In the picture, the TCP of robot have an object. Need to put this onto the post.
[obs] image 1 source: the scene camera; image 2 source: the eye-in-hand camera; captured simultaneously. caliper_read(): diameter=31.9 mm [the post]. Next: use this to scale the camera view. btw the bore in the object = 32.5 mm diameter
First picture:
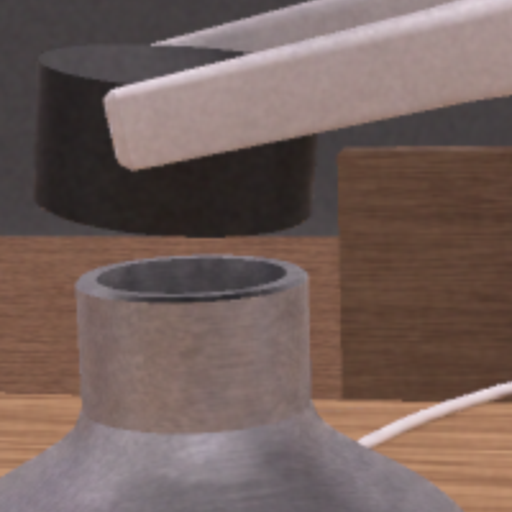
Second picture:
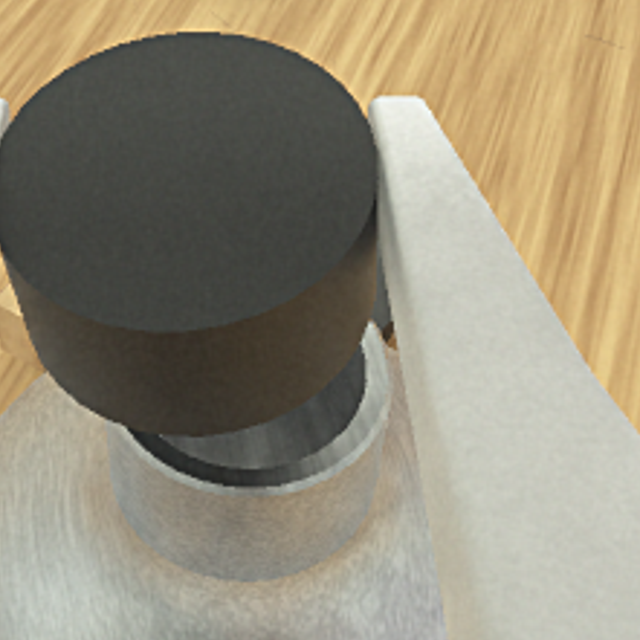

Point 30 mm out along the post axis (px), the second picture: (255, 169)
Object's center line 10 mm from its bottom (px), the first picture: (176, 129)
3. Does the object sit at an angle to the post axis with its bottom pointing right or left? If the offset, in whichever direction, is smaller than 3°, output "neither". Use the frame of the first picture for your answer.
Left
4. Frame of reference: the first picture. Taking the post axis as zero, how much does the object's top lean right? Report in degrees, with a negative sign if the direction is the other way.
5
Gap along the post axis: 10.7 mm
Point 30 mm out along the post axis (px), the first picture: (183, 53)
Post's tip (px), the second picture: (247, 364)
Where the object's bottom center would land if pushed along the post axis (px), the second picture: (199, 343)
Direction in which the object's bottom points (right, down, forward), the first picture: [-0.06, 0.96, 0.27]
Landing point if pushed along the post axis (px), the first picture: (175, 283)
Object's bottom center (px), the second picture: (199, 280)
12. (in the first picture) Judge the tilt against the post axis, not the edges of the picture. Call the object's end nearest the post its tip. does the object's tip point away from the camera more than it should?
yes
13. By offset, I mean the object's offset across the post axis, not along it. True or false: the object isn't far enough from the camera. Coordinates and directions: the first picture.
True
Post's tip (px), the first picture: (191, 274)
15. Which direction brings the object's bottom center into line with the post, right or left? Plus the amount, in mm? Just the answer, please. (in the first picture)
2.2 mm right
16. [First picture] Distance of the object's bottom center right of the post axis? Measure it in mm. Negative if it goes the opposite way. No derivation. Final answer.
-2.2
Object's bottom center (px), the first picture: (172, 204)
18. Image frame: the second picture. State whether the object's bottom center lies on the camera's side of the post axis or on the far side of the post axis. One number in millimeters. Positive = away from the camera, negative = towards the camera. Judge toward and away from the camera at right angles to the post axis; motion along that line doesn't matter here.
2.8
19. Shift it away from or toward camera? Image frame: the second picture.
Toward
